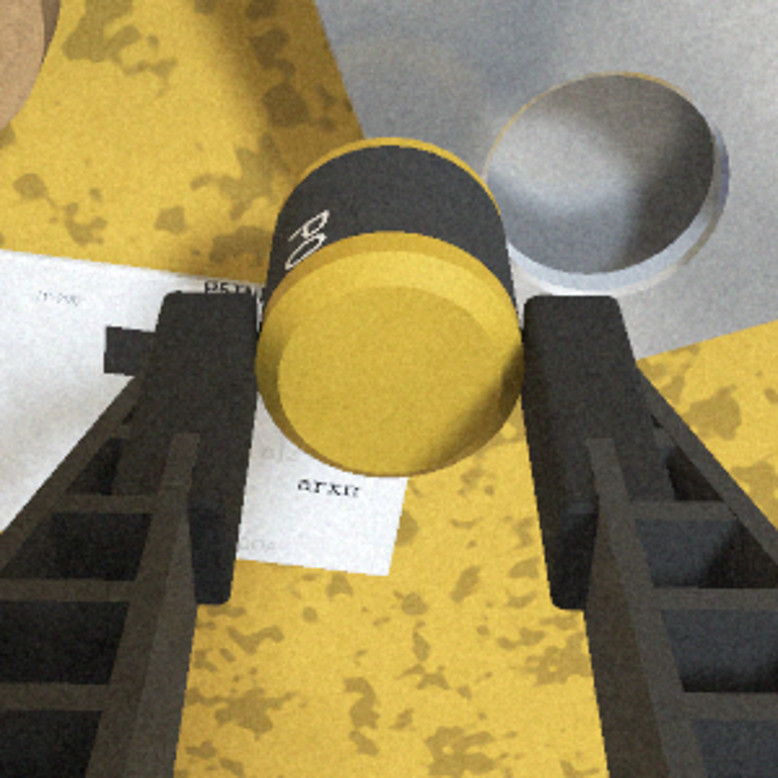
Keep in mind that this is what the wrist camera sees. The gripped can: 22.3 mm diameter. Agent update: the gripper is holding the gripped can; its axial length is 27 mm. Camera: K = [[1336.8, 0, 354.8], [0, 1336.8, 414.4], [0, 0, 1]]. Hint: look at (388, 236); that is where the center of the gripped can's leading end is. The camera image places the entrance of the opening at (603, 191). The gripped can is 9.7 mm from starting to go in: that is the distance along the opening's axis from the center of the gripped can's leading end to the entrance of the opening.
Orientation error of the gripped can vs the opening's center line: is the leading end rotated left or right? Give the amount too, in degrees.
0°
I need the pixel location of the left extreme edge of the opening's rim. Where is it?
(487, 212)
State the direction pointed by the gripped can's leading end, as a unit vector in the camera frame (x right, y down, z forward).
[0.02, -0.57, 0.82]
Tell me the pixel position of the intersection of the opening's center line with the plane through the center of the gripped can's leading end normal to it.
(617, 233)
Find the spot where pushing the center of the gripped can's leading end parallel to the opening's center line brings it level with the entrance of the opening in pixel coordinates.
(388, 193)
